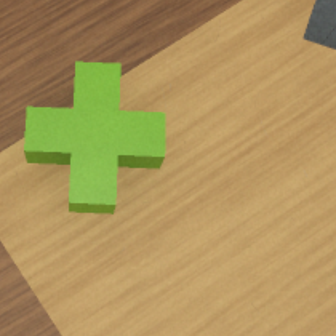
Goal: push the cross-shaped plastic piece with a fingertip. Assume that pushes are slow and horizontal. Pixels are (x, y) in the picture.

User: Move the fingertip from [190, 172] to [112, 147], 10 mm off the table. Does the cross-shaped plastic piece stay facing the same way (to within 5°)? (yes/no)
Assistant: yes
